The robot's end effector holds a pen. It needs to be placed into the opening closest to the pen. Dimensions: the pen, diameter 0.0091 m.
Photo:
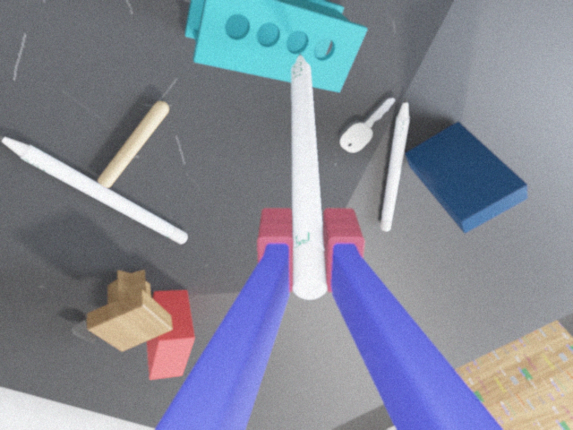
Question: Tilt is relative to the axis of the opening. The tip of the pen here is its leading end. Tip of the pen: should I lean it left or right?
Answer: Left.
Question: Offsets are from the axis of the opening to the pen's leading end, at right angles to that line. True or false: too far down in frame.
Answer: True
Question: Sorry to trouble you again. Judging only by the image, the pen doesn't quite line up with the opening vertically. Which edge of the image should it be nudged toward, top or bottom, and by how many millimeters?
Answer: Top, 4.9 mm
